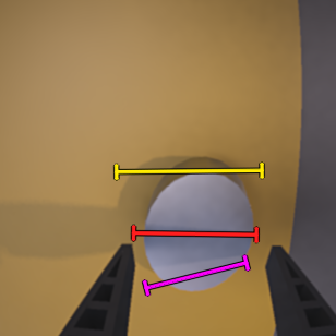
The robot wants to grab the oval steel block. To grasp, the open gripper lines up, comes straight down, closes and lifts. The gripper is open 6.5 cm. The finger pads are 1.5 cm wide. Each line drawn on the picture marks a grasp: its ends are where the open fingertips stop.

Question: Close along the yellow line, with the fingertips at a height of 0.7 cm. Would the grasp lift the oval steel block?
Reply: No.
